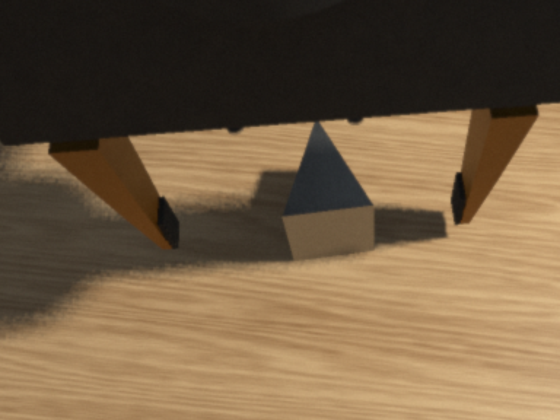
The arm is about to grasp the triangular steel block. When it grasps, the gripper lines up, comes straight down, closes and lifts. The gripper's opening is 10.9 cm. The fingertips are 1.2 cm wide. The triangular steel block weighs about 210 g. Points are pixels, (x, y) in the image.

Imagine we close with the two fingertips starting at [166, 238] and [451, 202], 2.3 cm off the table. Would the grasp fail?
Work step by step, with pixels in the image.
Way in: clear.
The fingers overlap it by 1.6 cm from their tips.
Width at the pads: 3.1 cm
Once gripped, the pads press on it about 5° from head-on.
Weight: about 210 g
Center of mass: [327, 203], 1.0 cm horizontally from the middle of where it's gripped
The pads can hold that.
Answer: No.
